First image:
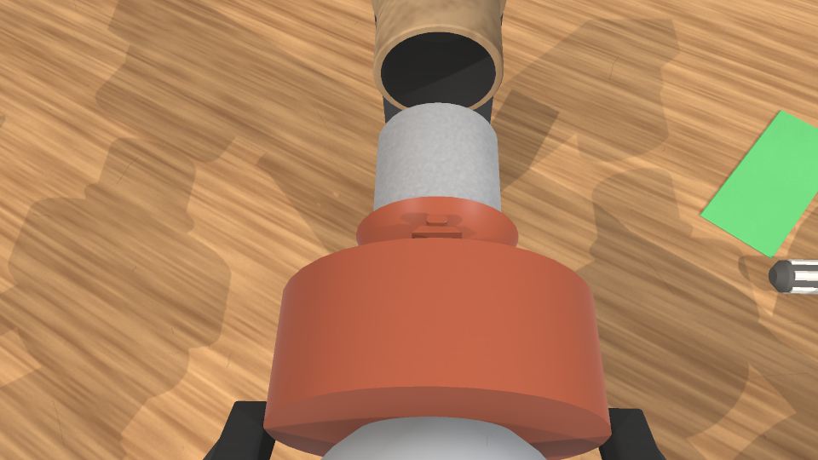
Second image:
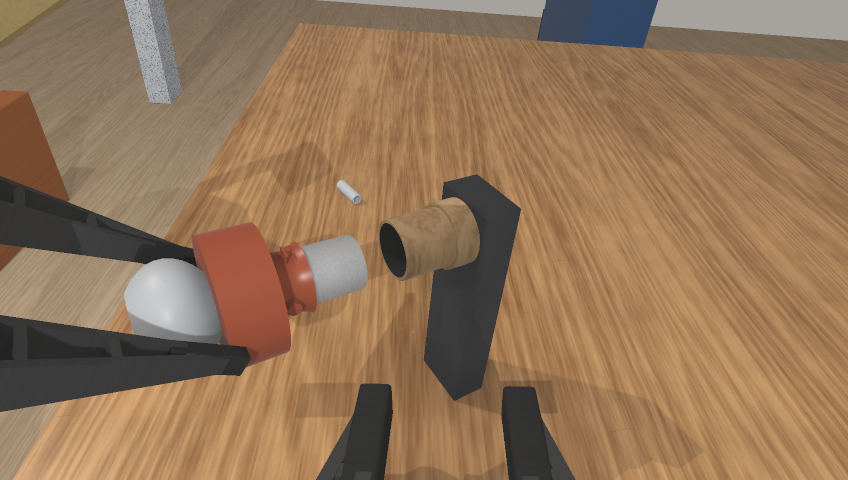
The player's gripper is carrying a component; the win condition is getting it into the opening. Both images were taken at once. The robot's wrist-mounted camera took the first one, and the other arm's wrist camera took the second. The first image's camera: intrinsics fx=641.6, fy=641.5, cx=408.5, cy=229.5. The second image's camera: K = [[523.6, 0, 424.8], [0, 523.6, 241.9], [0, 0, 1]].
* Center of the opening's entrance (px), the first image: (438, 76)
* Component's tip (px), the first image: (437, 141)
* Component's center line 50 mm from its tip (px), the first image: (435, 358)
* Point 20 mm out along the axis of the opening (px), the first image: (437, 143)
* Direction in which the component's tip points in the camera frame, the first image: [0.03, -0.86, 0.51]
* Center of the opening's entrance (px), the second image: (392, 250)
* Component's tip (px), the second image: (355, 261)
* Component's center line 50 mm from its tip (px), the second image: (246, 293)
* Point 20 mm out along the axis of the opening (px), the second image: (354, 261)
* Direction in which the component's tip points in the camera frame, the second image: [0.85, -0.25, 0.46]
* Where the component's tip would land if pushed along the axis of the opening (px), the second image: (392, 250)
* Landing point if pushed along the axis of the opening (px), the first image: (438, 76)

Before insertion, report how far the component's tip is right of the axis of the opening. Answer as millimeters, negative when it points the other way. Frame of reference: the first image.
0.0

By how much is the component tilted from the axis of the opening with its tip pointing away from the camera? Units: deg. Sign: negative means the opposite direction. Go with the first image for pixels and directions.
0

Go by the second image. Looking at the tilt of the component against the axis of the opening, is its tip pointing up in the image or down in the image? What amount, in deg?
0°
